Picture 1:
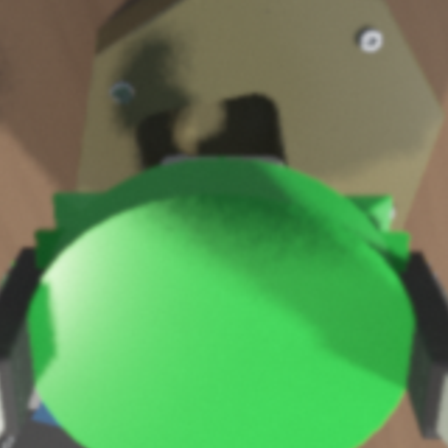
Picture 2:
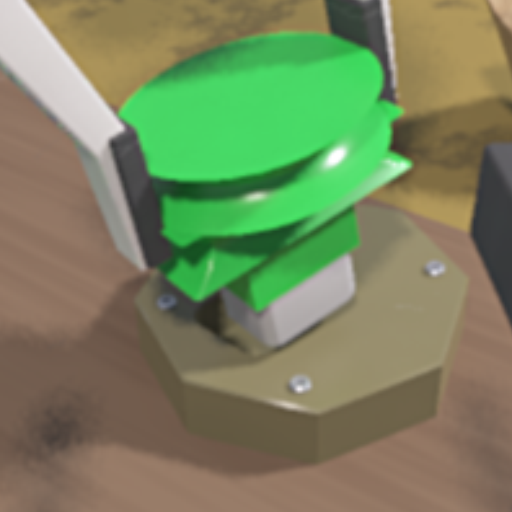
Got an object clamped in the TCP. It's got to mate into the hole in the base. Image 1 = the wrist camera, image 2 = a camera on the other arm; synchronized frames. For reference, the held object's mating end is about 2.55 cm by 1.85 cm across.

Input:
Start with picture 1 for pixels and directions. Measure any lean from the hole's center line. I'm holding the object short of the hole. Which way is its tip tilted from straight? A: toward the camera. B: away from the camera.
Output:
B
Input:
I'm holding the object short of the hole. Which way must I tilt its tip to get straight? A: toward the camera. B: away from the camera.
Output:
A
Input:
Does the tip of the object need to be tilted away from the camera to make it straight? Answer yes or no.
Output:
no
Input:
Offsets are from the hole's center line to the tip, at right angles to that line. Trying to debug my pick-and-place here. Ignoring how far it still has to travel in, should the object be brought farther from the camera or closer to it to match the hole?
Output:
Closer
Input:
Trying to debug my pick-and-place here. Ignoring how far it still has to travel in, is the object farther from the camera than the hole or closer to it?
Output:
Farther
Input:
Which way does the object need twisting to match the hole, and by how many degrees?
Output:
Counterclockwise, 11°
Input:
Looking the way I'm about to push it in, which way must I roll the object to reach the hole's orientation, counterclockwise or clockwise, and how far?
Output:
Counterclockwise, 11°.
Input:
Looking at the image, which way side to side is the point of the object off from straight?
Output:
Right
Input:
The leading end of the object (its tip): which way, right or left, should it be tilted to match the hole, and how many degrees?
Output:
Left, 6°
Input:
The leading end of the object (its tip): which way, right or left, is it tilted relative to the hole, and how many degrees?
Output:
Right, 6°
